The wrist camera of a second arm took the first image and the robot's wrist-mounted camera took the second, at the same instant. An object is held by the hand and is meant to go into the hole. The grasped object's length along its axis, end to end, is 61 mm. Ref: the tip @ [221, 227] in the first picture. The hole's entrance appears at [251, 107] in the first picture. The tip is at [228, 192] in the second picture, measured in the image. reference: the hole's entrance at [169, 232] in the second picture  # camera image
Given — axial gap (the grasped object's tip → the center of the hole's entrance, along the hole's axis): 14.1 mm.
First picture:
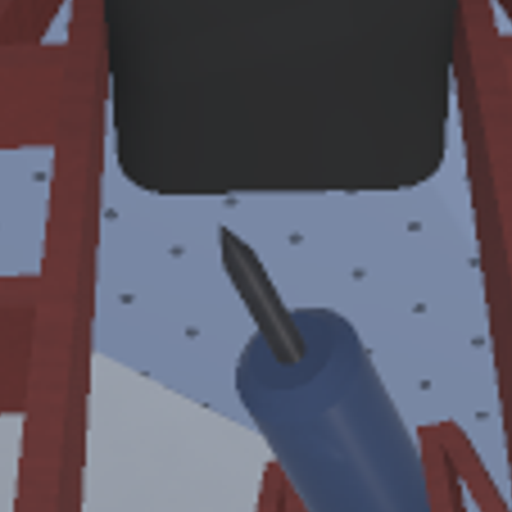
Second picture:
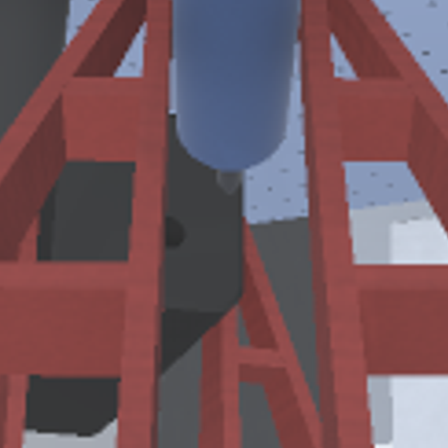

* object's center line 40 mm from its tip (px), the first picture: [365, 484]
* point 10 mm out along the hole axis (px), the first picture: [253, 192]
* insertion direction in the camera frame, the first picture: [0.00, -0.80, -0.60]
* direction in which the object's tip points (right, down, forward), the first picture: [-0.33, -0.76, -0.56]
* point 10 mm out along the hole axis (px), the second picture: [195, 202]
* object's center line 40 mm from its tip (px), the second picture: [235, 24]
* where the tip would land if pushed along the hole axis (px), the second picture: [190, 236]
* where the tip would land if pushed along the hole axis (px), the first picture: [217, 109]
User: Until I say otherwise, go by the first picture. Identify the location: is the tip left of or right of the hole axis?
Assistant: left
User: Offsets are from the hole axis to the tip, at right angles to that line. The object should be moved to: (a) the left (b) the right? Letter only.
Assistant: b
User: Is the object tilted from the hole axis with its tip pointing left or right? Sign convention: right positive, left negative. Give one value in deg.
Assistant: -19.1
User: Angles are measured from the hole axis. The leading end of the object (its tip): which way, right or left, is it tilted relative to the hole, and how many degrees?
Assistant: Left, 19.1°
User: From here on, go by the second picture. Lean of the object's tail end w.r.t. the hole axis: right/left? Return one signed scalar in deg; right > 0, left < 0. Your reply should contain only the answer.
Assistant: -19.1
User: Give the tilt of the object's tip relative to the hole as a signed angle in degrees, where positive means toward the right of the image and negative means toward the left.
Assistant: +19.1°
